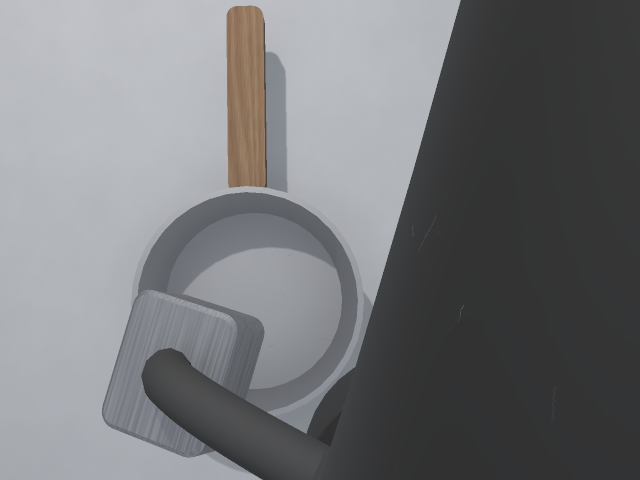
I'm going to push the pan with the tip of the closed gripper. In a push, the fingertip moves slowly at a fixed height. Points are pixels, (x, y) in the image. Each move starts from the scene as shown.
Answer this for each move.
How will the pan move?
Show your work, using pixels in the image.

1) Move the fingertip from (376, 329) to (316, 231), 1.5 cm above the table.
Center of mass: (252, 288)
Looking along the push, its line passes 5.3 cm right of the center of mass.
Pushing on the right turns it counterclockwise.
Answer: It slides, and turns counterclockwise by about 30° (seen from above).

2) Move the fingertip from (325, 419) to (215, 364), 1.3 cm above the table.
Center of mass: (252, 288)
Looking along the push, its line passes 5.3 cm left of the center of mass.
Pushing on the left turns it clockwise.
Answer: It slides, and turns clockwise by about 35° (seen from above).
